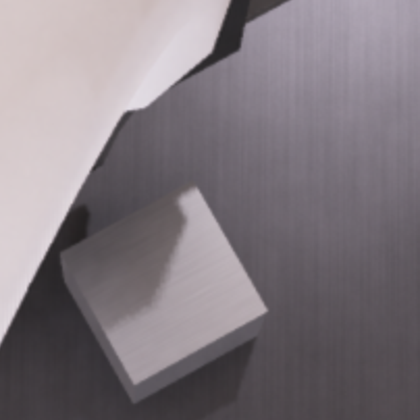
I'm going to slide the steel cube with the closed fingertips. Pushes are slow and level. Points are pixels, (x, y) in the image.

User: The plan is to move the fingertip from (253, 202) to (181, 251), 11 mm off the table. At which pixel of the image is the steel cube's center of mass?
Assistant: (162, 295)

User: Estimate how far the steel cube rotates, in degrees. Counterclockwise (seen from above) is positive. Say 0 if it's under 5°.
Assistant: 13
